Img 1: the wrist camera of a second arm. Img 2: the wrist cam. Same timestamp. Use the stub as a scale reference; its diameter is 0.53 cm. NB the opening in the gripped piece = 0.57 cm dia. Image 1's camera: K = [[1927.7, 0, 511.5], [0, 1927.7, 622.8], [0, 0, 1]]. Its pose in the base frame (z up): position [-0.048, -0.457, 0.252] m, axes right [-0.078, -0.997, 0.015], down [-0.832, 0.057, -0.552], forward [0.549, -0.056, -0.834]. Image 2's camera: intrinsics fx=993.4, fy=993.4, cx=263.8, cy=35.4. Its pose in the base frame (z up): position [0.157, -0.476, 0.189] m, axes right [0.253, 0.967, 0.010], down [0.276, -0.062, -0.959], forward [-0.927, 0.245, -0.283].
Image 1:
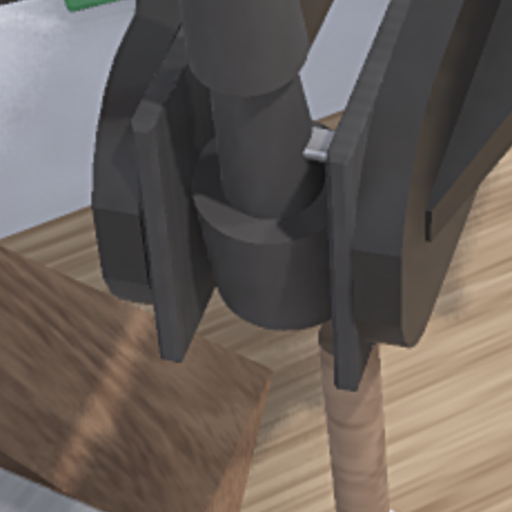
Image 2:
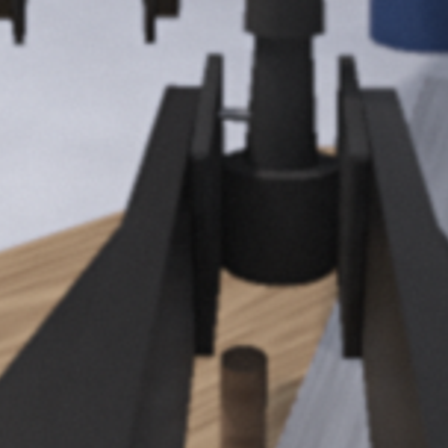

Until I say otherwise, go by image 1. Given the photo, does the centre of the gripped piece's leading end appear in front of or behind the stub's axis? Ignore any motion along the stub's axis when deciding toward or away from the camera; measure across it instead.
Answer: in front
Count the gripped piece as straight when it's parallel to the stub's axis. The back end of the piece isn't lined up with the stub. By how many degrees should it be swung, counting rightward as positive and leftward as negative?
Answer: +3°
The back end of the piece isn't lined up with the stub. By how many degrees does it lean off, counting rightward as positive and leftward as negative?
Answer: -3°
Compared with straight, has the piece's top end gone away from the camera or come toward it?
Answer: Toward
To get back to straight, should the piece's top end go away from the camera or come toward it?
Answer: Away
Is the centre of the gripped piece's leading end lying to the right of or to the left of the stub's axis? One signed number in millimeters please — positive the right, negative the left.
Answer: -4.2
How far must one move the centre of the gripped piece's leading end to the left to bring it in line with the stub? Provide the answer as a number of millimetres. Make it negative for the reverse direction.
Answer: -4.2
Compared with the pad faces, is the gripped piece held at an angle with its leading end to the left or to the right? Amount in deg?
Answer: 1° right
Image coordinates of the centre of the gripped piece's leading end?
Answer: [291, 269]
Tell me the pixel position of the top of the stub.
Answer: [348, 335]
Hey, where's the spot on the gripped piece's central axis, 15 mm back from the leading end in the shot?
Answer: [267, 148]
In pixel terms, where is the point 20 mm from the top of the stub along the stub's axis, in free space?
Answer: [334, 163]
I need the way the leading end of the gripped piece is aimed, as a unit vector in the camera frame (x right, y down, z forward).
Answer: [0.02, 0.45, 0.90]
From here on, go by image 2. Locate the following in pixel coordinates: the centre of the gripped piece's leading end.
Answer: [278, 264]
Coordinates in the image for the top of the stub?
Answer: [243, 358]
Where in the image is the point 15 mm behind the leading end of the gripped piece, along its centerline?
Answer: [281, 129]
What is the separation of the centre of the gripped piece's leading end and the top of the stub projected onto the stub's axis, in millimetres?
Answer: 10.0
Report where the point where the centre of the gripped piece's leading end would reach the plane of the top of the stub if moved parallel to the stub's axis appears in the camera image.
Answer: [276, 345]
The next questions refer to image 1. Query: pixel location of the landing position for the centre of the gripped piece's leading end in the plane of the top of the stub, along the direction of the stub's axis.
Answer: [301, 350]
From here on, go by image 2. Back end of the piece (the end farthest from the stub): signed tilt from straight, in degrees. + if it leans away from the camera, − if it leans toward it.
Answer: 7°
